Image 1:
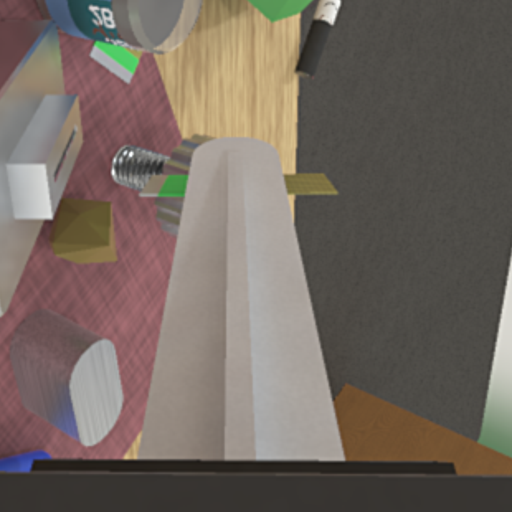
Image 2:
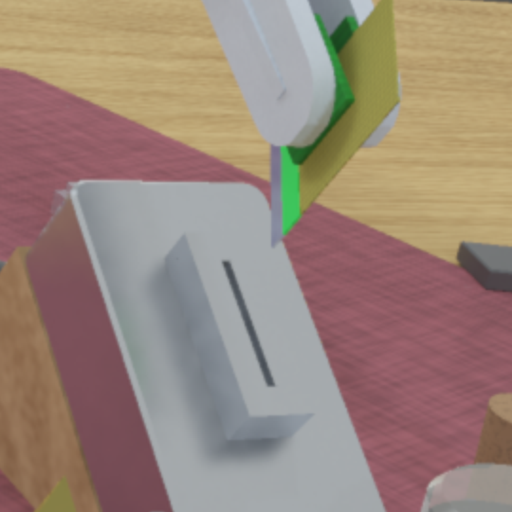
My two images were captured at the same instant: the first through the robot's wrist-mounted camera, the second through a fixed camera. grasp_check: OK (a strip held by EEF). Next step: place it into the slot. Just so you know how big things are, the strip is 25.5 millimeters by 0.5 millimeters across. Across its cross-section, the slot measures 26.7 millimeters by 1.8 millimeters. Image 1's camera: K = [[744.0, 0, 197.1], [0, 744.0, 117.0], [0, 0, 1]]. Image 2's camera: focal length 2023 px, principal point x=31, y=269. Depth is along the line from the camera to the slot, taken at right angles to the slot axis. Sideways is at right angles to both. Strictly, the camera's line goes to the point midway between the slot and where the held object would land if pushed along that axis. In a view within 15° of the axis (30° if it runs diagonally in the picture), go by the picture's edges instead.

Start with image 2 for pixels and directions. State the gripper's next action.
Roll the strip 20° counterclockwise, as seen from its back end. Shift the strip 1.20 cm right and 0.75 cm to the near side. Then push it straight in.

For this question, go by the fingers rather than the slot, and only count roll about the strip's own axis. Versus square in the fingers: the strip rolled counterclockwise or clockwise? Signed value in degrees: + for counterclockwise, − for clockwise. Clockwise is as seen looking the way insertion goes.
-20
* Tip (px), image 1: x=146, y=185
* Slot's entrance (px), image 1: x=66, y=151
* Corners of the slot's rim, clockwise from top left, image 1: x=75, y=125, x=76, y=131, x=55, y=181, x=54, y=174
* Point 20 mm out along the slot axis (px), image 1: x=147, y=150
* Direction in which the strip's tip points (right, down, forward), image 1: [-1.00, 0.02, 0.05]
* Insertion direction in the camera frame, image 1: [-1.00, 0.02, 0.05]
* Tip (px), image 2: x=272, y=191
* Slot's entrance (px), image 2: x=248, y=321
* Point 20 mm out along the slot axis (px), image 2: x=302, y=261
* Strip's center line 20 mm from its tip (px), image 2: x=328, y=123
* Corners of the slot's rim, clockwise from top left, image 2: x=222, y=259, x=230, y=259, x=276, y=384, x=268, y=385
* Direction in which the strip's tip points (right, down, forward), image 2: [-0.39, 0.55, 0.74]
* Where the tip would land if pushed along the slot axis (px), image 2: x=217, y=256
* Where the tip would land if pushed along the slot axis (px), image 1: x=54, y=186
